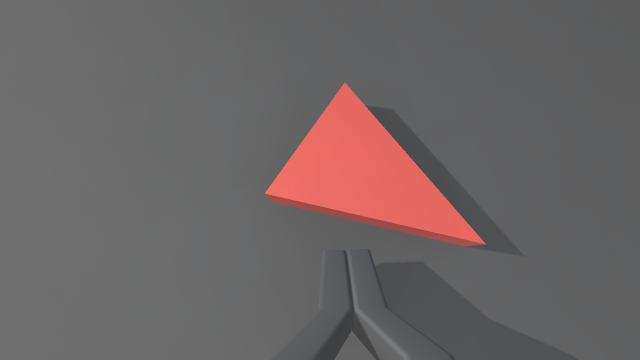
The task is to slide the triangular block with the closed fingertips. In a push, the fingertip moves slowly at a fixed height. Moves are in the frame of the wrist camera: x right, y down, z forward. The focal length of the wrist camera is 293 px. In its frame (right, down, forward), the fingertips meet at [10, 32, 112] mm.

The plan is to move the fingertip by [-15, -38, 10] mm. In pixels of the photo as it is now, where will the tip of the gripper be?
[307, 164]

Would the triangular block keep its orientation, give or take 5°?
No.

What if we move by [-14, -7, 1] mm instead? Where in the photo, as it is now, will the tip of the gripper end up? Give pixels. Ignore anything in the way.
[308, 243]
